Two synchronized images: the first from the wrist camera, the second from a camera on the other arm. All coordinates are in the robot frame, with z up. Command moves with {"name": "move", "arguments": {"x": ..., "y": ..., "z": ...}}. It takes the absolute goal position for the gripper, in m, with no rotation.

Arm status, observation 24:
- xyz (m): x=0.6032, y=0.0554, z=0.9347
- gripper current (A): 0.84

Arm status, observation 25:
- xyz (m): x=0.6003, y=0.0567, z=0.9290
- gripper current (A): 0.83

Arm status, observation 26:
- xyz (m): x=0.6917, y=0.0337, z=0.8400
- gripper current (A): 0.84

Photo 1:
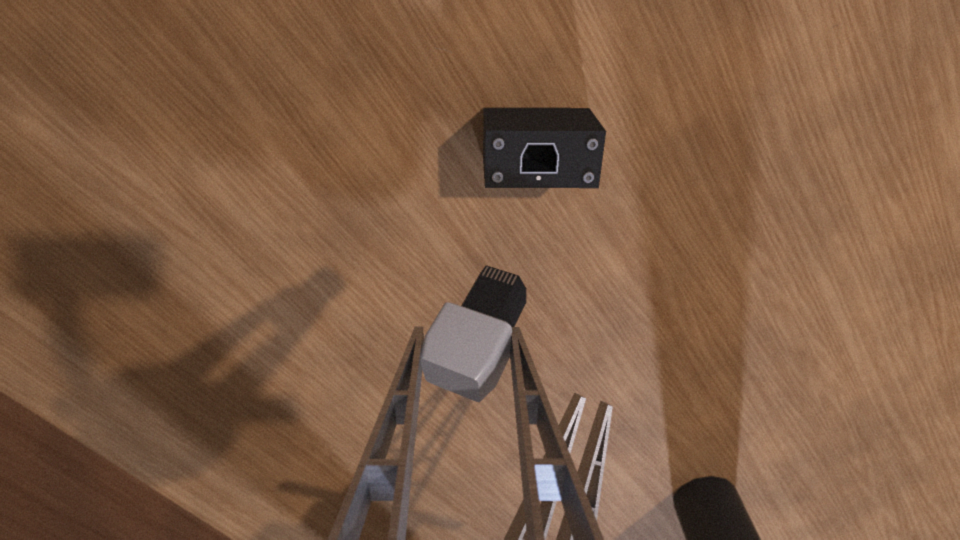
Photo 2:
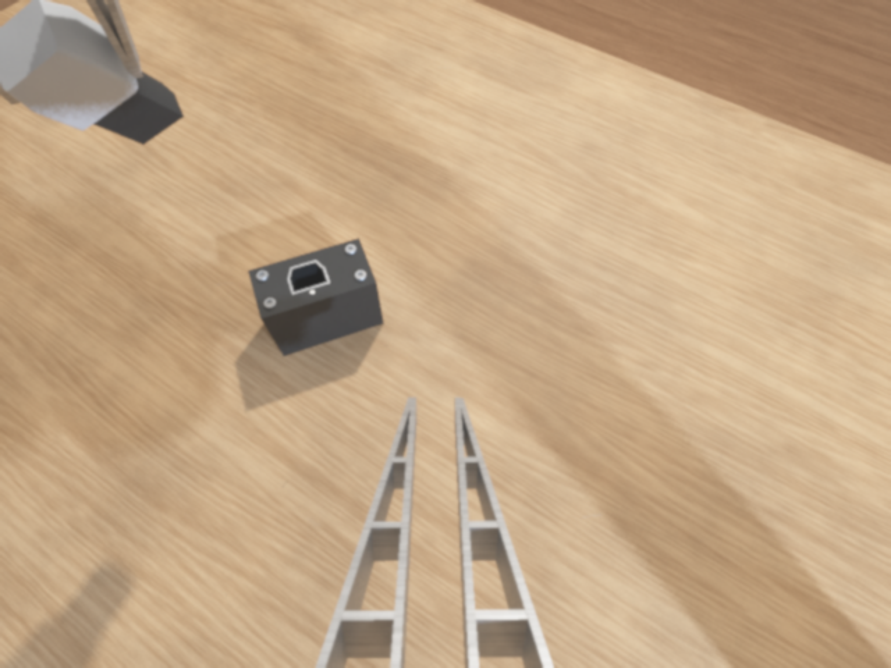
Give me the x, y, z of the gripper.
x=0.6917, y=0.0337, z=0.8400

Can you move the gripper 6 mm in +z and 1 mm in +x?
{"name": "move", "arguments": {"x": 0.6927, "y": 0.0337, "z": 0.8460}}
